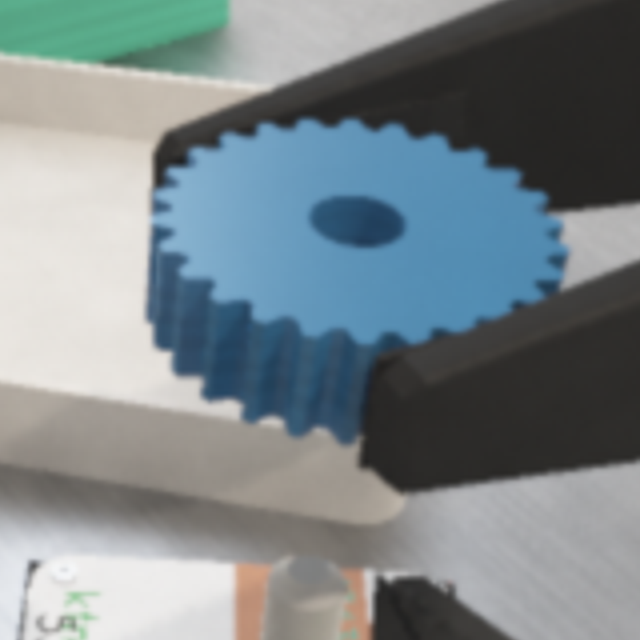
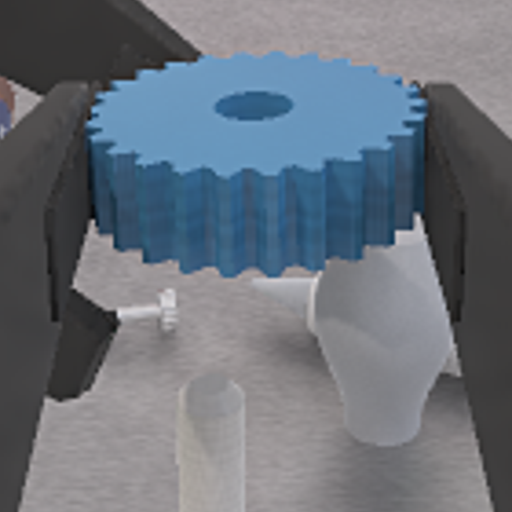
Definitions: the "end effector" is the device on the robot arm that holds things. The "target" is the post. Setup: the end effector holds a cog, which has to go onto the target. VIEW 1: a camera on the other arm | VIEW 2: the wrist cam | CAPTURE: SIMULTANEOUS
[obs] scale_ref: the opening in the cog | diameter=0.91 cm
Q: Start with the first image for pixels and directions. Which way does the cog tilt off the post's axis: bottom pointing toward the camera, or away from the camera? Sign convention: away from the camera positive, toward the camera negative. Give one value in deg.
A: 2

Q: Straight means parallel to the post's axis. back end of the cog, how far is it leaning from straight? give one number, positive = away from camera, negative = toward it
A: -2°

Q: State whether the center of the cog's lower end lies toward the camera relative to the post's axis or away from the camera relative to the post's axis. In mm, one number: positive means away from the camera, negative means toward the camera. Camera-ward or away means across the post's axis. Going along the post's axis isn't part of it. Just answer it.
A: 6.9

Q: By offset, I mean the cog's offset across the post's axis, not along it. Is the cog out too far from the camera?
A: Yes

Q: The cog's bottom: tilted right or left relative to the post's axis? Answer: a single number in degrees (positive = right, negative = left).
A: -1
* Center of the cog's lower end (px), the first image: (340, 319)
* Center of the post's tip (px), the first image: (309, 569)
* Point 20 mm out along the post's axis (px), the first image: (330, 421)
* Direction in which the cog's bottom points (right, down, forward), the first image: [-0.02, 0.73, 0.69]
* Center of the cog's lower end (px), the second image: (257, 196)
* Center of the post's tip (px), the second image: (210, 383)
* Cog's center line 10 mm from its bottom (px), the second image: (254, 115)
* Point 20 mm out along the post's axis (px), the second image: (209, 239)
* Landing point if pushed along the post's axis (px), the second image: (257, 401)
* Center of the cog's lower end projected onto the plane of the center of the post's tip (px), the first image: (311, 527)

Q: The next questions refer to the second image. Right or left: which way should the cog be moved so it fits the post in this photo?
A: left
